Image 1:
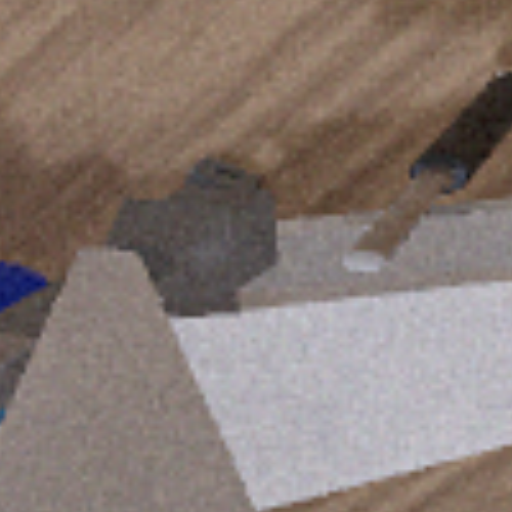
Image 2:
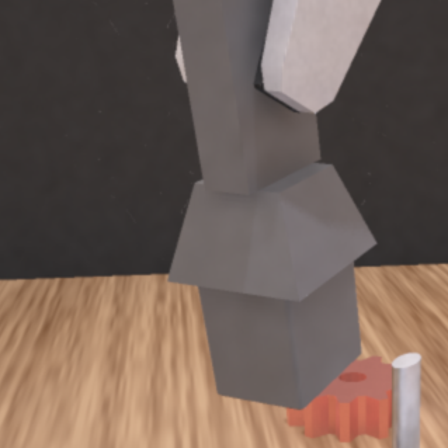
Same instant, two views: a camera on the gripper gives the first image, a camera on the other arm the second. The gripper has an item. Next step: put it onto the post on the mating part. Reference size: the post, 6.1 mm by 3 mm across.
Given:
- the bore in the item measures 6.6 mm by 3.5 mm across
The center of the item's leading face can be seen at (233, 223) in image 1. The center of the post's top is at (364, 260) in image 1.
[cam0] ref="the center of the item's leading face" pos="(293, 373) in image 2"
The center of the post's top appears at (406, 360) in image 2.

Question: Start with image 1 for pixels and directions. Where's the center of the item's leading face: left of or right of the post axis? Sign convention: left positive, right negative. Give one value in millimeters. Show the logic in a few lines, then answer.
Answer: Leading end at (233, 223), post at (364, 260)
Gap along the axis ≈ 3.3 mm
Pushed straight on, it lands at (241, 216)
Its miss has a component of 125.3 px left
Scale that way ≈ 7.07 px/mm
Offset = 125.3 / 7.07 = 17.7 mm
Answer: 17.7

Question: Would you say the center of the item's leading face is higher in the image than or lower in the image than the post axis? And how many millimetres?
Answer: Higher, 3.6 mm

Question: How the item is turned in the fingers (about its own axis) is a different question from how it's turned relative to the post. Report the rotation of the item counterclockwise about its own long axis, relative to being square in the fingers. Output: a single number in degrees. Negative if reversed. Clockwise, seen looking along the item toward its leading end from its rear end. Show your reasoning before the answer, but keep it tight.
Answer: Across its leading end, its midline runs from (229, 187) to (236, 260)
Square in the fingers, that would run from (237, 188) to (229, 258)
So it's rolled about 13° counterclockwise
Answer: 13

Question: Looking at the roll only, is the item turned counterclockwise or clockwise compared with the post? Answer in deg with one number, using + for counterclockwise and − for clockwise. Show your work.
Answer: Across its leading end, its midline runs from (229, 187) to (236, 260)
Matched to the post, that would run from (229, 186) to (237, 260)
So it's rolled about 1° clockwise
Answer: -1

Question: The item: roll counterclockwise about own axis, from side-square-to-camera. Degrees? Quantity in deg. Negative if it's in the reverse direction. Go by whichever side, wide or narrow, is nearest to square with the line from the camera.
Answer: -31

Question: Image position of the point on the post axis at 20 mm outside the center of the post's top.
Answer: (317, 314)

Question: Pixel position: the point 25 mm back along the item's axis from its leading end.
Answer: (132, 284)

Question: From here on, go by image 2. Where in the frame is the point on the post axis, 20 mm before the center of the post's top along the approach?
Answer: (408, 206)

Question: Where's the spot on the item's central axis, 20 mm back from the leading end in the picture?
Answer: (269, 201)

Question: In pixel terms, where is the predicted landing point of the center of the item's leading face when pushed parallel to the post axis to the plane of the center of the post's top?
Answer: (293, 400)

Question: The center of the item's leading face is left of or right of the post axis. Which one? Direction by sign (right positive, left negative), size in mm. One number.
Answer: -13.2

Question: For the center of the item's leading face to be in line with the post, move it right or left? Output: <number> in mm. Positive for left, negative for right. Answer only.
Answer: -13.2
